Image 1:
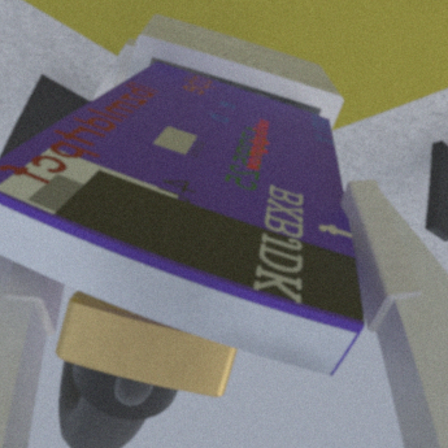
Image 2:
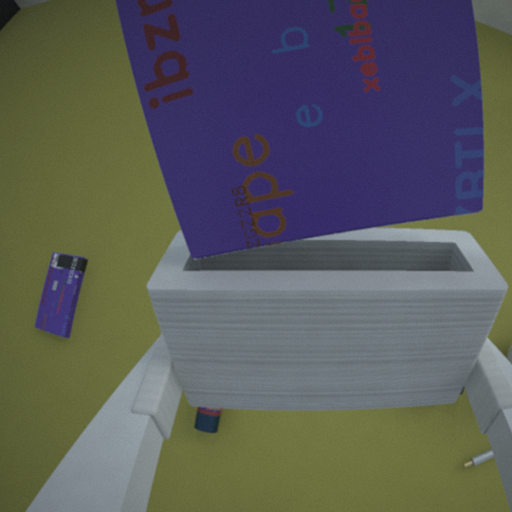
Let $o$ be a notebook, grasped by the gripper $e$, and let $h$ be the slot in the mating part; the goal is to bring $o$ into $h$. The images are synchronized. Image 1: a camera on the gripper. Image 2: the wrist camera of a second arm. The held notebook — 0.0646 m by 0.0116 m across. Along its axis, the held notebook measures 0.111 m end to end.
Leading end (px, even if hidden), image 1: (238, 103)
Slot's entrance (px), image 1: (233, 99)
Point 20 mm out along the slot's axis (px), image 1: (235, 120)
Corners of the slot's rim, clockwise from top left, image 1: (151, 56), (322, 108), (309, 139), (142, 89)
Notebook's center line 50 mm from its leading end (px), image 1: (214, 152)
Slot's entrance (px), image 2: (331, 254)
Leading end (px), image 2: (336, 224)
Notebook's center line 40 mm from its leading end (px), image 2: (304, 39)
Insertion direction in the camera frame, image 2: [0.00, 0.80, 0.60]
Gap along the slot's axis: 7.1 mm
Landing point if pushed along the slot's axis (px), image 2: (335, 251)
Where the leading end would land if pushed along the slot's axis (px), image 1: (237, 97)
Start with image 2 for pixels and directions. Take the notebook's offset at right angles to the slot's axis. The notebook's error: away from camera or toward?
Away from the camera.
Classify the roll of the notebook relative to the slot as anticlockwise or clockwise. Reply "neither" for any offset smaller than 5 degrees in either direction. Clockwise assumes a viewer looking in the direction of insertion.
neither
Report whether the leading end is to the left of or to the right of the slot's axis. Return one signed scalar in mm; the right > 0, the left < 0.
1.0
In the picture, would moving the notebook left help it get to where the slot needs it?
Yes
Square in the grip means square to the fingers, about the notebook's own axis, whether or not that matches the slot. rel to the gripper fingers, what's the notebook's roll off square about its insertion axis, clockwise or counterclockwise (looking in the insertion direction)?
clockwise
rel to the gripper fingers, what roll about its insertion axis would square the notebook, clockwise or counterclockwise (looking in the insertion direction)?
counterclockwise
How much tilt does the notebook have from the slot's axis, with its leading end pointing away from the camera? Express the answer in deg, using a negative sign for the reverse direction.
-2
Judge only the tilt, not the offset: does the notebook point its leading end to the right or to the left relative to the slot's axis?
Right
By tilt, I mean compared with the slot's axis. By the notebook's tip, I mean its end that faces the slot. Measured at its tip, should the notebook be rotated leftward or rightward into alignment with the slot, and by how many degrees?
Leftward, 11°
